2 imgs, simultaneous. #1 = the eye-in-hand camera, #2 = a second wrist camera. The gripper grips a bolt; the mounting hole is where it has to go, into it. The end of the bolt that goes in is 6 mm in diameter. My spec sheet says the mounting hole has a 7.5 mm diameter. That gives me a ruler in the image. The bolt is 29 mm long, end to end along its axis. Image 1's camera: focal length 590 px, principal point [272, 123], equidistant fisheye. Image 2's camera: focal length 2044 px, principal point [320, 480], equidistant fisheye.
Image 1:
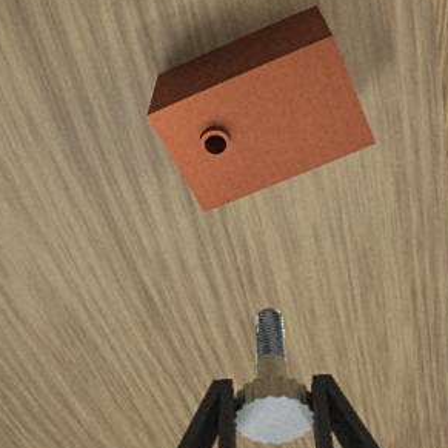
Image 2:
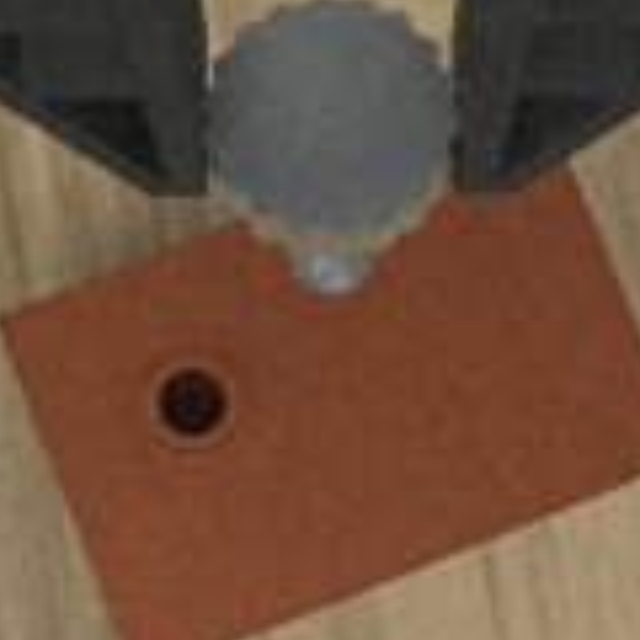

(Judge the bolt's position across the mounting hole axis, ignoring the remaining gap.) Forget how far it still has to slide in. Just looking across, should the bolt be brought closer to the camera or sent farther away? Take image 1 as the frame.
farther away
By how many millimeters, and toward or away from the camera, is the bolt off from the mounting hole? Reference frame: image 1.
1 mm toward the camera.
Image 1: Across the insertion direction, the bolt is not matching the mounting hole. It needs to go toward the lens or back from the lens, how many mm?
Back from the lens, 1 mm.
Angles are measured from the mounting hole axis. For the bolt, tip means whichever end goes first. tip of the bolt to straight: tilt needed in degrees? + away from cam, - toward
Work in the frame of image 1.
-4.0°
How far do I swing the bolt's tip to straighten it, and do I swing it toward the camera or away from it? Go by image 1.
4.0°, toward the camera
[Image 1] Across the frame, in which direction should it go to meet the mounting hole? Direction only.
left
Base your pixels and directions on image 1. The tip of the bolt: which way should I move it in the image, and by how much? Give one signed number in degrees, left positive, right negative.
1.9°
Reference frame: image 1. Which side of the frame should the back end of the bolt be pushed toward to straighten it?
Right
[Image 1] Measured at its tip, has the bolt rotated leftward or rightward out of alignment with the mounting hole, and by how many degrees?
Rightward, 1.9°
